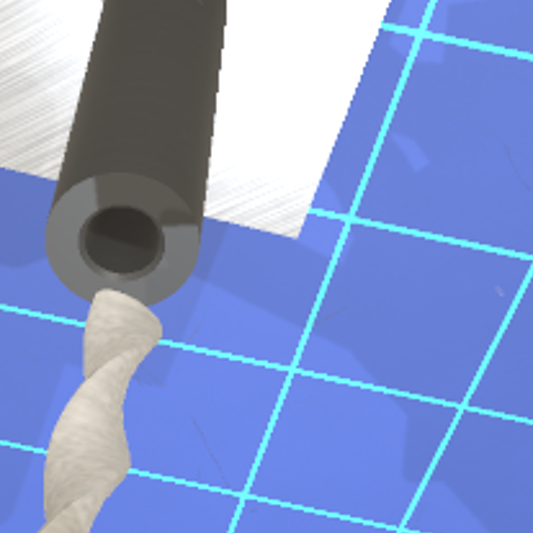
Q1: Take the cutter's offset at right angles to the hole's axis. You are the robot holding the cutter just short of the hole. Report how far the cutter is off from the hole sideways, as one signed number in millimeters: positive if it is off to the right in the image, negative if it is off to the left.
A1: +1.9 mm
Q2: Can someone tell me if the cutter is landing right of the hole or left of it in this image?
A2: It's landing right of it.
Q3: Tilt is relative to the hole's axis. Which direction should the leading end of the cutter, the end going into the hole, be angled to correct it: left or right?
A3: left
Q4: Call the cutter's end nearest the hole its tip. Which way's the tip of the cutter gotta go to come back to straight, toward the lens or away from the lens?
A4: Away
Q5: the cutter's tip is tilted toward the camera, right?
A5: yes
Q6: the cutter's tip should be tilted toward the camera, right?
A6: no
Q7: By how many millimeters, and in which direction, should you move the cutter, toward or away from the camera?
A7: 8.7 mm away from the camera
